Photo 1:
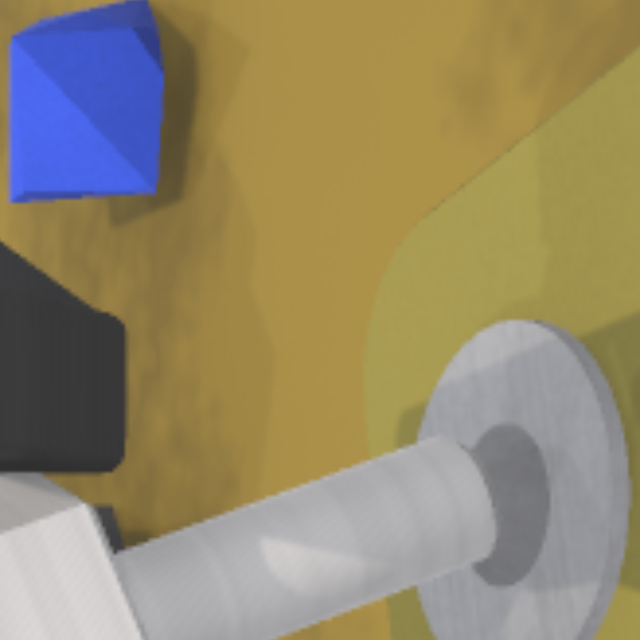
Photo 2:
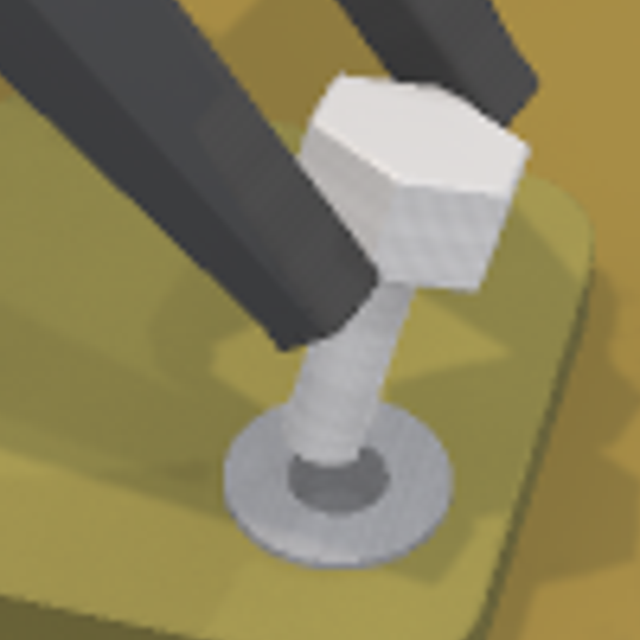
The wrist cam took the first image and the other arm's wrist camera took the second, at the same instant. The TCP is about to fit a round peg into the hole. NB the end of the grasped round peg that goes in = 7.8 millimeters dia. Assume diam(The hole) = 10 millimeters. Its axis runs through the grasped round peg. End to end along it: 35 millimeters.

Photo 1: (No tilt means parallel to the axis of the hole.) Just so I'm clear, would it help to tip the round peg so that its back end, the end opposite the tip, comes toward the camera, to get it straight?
Yes
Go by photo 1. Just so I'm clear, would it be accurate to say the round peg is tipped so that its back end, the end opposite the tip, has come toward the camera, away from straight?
No
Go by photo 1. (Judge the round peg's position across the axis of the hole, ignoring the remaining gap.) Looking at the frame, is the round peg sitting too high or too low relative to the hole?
Too high
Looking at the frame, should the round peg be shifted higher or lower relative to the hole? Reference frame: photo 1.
Lower
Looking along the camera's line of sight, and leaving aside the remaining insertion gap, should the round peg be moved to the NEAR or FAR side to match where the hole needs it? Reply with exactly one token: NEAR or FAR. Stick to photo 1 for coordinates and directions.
FAR
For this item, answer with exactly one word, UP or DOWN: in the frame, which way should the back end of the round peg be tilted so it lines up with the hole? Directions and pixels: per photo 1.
UP
